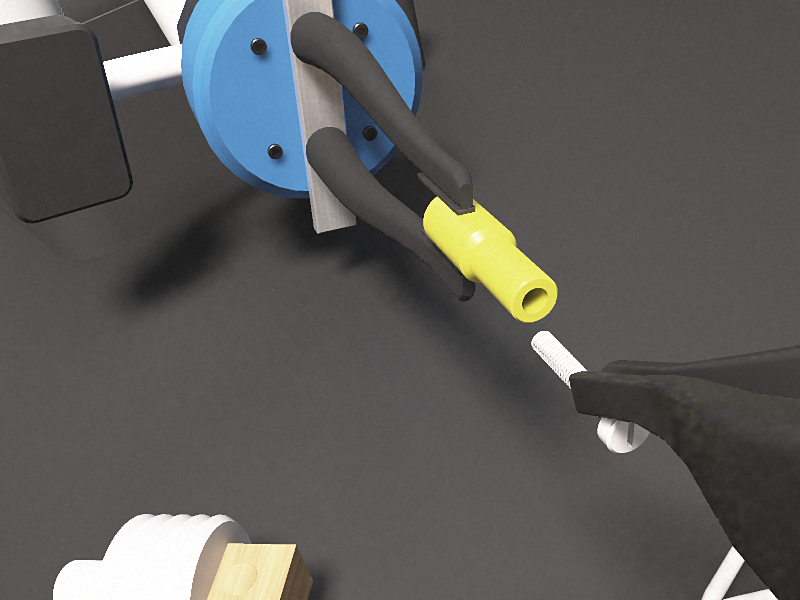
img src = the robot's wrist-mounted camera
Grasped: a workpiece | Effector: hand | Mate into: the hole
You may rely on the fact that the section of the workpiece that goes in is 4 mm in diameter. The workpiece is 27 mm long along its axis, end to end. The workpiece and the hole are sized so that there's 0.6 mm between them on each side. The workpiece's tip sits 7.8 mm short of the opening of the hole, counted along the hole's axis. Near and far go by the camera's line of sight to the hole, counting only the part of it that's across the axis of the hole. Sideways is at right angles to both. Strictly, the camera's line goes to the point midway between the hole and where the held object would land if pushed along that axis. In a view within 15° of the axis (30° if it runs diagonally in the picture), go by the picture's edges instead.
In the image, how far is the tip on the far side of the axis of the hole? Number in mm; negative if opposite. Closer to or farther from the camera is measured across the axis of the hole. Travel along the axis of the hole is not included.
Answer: 0.5

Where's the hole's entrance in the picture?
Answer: (535, 300)

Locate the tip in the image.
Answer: (541, 340)

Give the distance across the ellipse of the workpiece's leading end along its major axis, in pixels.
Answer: 23 px

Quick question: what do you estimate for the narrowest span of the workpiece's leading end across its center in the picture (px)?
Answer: 16 px

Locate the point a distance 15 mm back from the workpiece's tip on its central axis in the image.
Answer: (587, 388)

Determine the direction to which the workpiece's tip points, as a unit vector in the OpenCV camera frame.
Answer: [-0.34, -0.47, 0.82]

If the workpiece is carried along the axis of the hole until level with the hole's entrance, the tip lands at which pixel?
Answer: (520, 318)

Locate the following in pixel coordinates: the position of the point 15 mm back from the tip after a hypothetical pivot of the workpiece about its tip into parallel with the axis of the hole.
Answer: (587, 388)

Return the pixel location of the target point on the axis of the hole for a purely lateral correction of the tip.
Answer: (557, 322)

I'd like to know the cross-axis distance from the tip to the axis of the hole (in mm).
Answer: 4.1 mm
